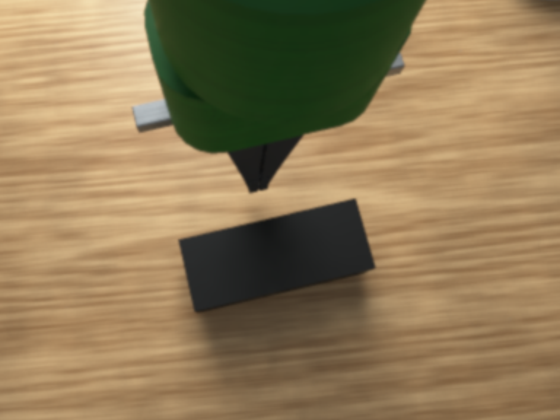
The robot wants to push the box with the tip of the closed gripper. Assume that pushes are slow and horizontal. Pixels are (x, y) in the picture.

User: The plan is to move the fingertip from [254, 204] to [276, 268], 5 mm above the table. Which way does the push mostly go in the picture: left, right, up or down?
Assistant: down

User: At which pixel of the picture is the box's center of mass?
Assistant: [274, 257]

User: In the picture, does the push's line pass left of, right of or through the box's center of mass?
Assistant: Through it

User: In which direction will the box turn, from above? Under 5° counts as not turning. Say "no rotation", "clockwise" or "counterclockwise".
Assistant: no rotation
